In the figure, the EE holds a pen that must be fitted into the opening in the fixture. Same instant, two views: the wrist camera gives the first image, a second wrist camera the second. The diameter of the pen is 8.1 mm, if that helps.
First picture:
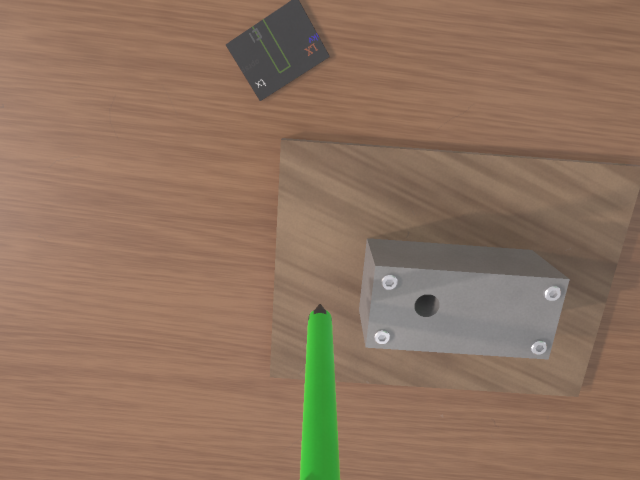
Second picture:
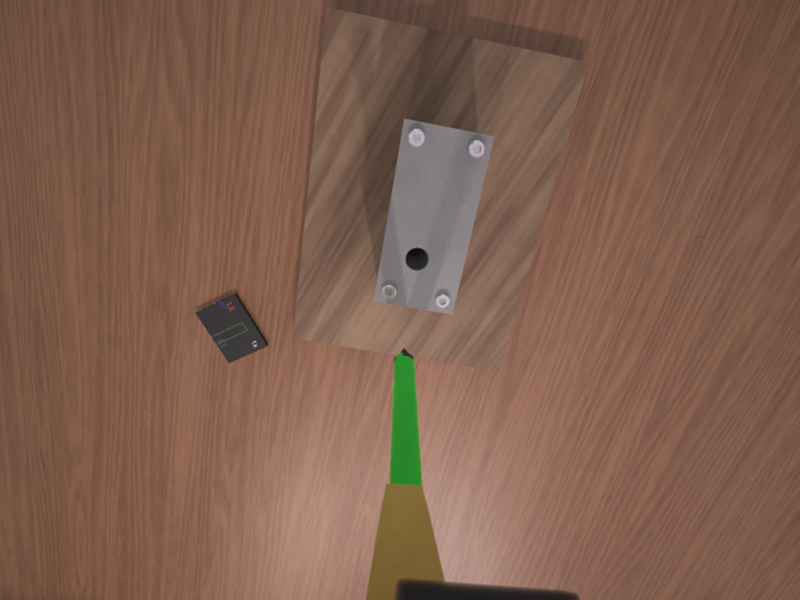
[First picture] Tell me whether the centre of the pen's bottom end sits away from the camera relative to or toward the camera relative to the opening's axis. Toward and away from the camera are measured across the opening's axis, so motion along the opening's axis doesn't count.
toward

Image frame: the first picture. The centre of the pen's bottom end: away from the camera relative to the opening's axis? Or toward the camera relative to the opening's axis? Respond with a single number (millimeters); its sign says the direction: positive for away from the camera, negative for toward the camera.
-10.7
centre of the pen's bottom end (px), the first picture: x=320, y=304
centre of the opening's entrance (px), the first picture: x=427, y=305
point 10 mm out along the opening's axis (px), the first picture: x=433, y=318
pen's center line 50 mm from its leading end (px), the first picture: x=319, y=388
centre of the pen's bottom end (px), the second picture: x=404, y=349
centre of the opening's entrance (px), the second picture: x=417, y=259
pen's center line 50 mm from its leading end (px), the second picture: x=405, y=420
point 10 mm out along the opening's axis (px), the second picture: x=418, y=265
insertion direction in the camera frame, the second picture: [0.00, -0.31, 0.95]
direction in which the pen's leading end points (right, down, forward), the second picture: [0.01, -0.31, 0.95]
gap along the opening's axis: 1.1 mm
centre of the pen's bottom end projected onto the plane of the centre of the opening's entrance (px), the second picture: x=404, y=347
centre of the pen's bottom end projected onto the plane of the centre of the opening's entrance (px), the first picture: x=320, y=303
